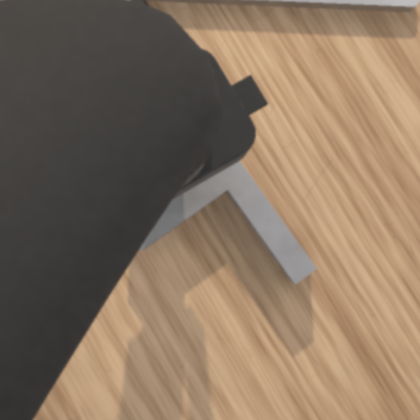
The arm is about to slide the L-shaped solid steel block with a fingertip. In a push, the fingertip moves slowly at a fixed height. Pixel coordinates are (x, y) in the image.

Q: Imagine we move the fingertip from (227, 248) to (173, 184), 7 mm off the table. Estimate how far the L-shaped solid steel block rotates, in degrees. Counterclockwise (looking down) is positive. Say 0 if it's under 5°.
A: -9
